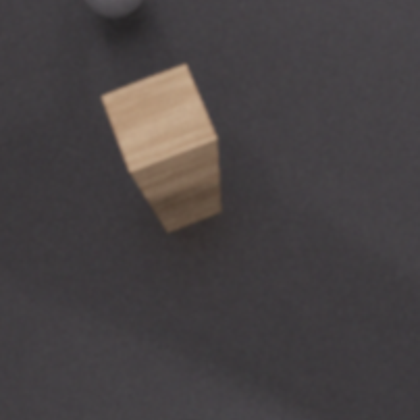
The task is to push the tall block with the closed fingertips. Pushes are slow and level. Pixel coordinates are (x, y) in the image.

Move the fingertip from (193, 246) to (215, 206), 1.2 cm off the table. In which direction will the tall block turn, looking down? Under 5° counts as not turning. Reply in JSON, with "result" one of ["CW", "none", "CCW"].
{"result": "CCW"}

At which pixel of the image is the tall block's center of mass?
(174, 165)
